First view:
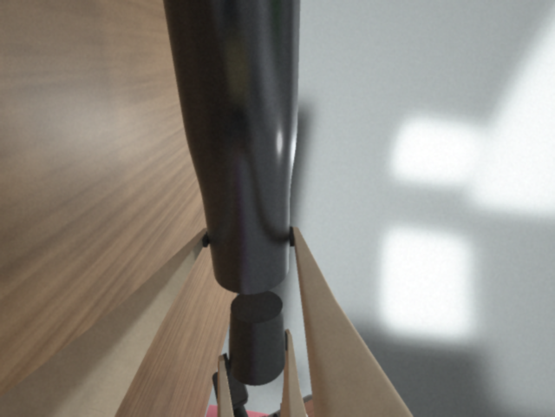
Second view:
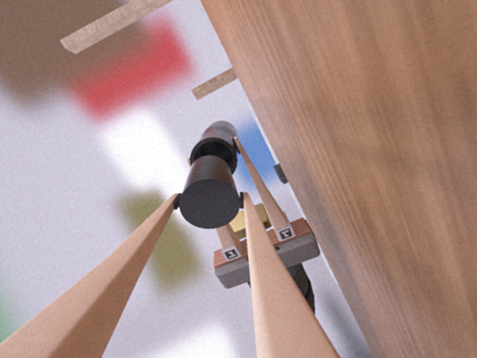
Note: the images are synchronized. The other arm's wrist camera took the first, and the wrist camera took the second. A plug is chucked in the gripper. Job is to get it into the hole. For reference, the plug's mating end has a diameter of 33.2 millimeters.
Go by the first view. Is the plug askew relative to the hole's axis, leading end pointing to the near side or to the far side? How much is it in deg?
far side, 10.1°
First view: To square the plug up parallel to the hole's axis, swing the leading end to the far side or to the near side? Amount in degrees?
near side, 10.1°
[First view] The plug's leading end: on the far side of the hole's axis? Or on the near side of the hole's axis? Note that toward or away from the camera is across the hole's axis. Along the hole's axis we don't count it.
near side
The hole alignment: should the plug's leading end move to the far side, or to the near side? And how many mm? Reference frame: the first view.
far side, 3.0 mm
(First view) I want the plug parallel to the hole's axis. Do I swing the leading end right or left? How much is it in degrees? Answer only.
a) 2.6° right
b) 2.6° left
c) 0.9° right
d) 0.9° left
b
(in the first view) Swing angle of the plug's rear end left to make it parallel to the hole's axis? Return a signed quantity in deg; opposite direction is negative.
-2.6
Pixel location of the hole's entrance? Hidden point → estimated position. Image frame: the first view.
(251, 266)
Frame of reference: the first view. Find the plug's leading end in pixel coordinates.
(256, 304)
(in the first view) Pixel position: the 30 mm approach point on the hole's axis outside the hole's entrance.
(254, 306)
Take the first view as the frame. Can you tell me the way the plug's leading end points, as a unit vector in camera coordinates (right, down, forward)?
[0.02, -0.96, -0.28]
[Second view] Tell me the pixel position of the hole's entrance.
(213, 161)
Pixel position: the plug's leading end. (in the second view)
(210, 174)
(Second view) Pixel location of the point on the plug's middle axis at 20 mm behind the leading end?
(210, 188)
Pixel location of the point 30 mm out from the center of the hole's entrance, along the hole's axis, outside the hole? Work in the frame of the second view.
(210, 172)
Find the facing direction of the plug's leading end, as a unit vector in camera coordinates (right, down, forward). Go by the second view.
[-0.12, -0.47, 0.87]
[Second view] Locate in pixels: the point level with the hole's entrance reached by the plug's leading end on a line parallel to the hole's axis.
(213, 165)
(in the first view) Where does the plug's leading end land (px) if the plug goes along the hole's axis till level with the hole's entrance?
(254, 269)
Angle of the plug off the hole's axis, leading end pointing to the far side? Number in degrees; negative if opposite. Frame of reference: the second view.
-6.7
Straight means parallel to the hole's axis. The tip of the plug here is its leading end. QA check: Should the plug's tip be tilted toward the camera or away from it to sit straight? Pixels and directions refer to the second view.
The tip should be tilted 6.7° away from the camera.
